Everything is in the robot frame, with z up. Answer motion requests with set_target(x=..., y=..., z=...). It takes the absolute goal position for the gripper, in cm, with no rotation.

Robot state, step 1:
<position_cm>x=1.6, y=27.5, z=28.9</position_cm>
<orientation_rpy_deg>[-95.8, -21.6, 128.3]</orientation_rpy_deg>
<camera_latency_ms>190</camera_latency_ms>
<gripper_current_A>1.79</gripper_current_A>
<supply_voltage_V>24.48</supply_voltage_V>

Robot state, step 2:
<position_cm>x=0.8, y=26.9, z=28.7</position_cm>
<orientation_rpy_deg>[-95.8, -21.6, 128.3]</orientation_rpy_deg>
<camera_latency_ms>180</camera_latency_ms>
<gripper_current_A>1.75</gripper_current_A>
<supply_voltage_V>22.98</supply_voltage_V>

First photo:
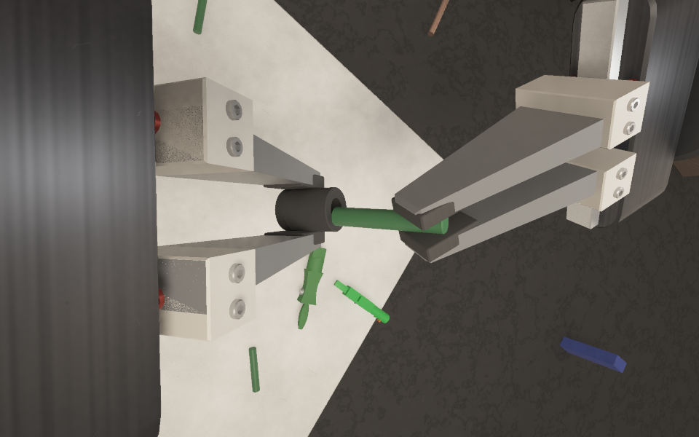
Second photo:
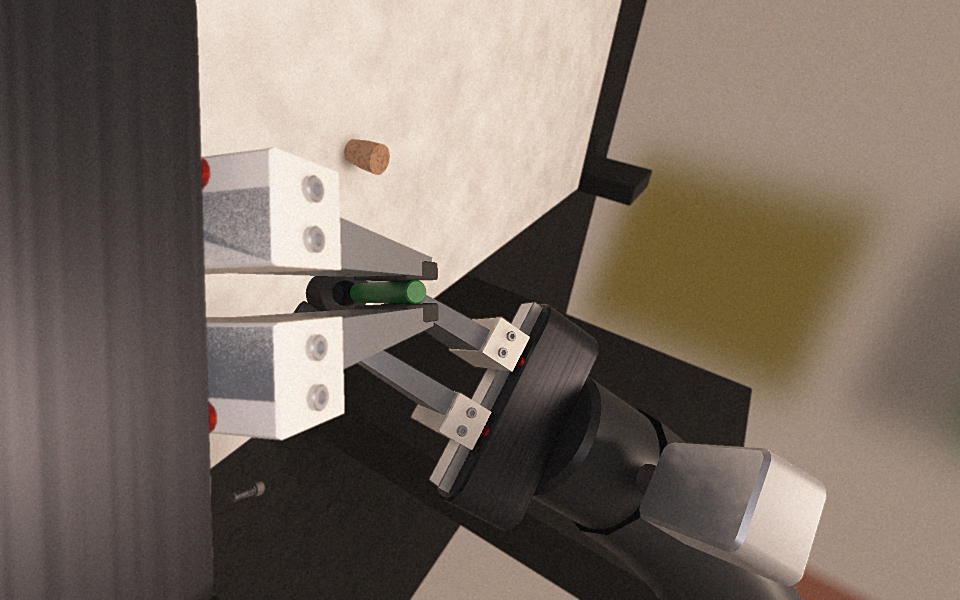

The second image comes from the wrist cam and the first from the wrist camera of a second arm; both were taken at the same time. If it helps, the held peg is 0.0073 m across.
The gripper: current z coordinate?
28.7 cm
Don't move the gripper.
set_target(x=0.8, y=26.9, z=28.7)
